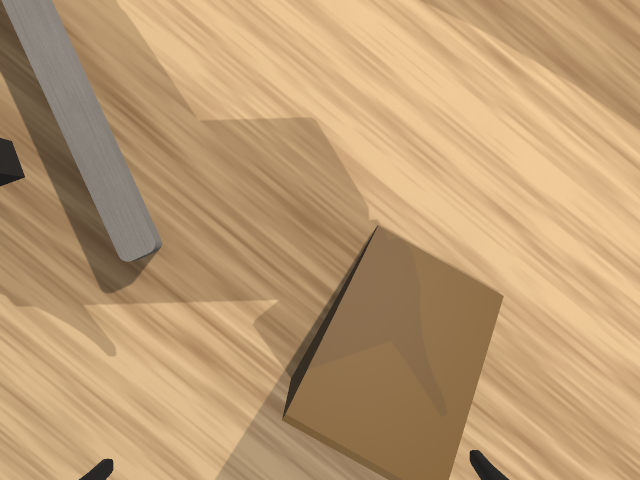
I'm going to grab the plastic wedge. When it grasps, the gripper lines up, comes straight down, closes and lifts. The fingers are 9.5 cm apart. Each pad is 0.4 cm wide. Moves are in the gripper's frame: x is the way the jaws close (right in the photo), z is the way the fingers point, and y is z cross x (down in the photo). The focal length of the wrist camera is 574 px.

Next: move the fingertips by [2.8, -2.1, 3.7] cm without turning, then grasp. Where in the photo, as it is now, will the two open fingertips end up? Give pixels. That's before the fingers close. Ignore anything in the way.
[236, 353] and [524, 346]

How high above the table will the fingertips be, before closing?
1.0 cm

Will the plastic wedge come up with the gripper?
Yes
